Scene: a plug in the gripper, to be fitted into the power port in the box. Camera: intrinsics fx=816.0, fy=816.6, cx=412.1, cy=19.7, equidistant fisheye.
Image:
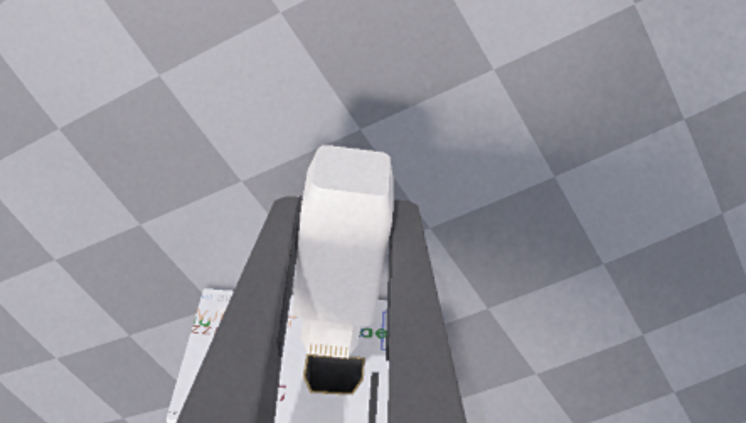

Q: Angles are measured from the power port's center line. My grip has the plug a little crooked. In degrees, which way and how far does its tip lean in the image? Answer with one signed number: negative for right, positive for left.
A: 7°

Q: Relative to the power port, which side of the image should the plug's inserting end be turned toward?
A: Right

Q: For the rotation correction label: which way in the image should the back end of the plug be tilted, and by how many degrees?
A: Left, 7°
